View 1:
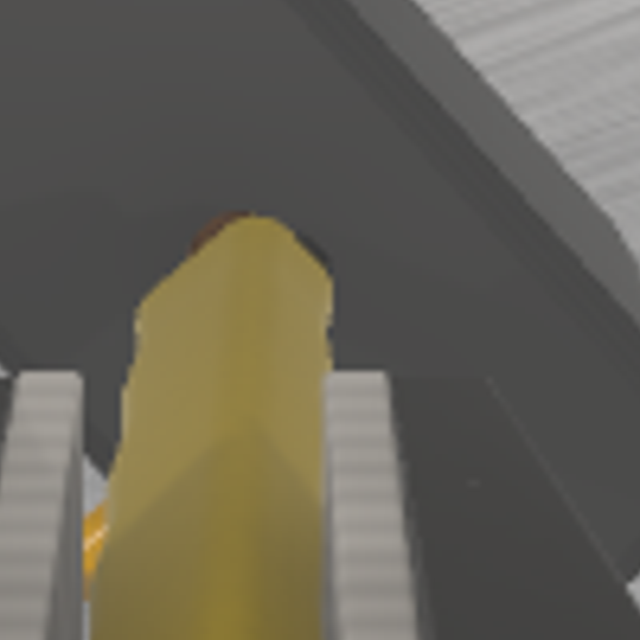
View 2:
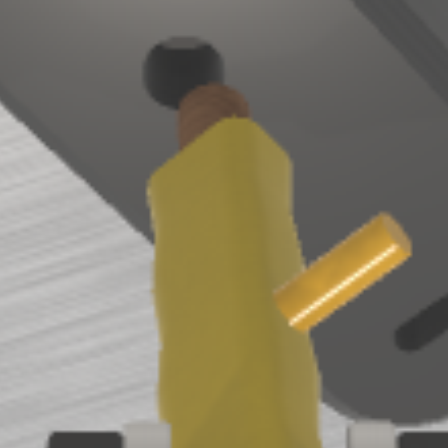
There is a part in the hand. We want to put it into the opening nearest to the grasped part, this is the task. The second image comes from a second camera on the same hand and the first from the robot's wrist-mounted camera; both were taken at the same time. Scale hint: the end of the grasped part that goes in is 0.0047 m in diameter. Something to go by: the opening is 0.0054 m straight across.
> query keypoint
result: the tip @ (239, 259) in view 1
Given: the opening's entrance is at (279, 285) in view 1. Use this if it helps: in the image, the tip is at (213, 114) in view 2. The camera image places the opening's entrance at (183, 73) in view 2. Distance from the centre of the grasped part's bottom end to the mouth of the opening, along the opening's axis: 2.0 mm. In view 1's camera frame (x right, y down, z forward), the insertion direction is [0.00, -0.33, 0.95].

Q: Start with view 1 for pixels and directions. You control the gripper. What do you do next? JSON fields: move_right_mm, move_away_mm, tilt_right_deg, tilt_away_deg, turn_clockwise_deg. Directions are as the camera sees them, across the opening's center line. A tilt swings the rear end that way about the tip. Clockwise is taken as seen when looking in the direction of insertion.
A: {"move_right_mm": 1.9, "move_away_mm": 1.9, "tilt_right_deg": 1, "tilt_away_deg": -1, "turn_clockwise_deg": 0}
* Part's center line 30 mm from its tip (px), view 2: (238, 397)
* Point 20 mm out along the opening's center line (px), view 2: (186, 251)
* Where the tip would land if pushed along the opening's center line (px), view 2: (213, 98)
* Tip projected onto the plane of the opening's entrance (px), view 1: (239, 247)
